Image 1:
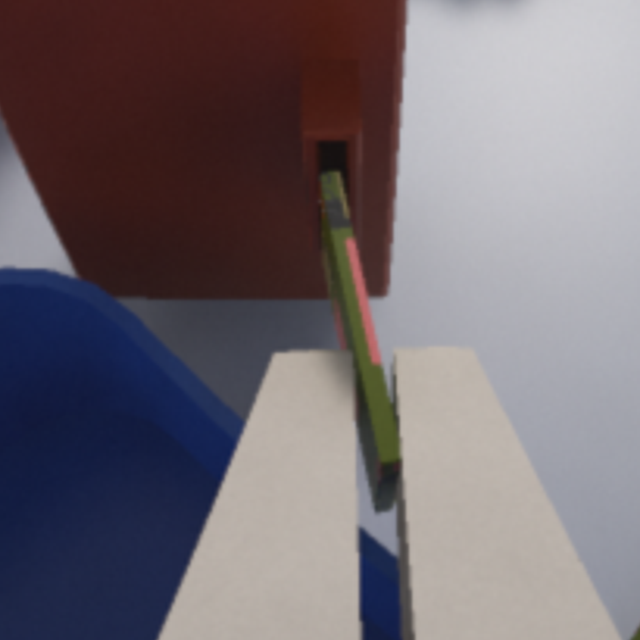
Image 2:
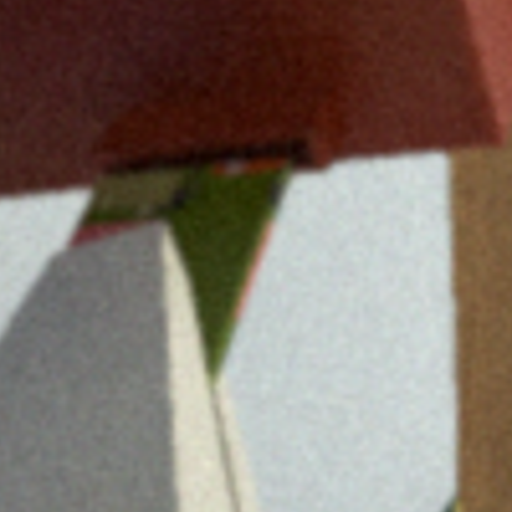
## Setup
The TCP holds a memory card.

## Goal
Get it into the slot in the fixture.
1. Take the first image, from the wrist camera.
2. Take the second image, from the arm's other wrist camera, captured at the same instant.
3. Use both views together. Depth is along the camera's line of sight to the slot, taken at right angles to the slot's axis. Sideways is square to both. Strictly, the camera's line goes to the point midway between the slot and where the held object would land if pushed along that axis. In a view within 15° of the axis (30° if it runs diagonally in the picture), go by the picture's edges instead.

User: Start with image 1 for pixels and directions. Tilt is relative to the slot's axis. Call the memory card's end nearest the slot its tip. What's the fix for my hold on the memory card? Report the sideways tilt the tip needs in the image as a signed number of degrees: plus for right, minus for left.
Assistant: 10°
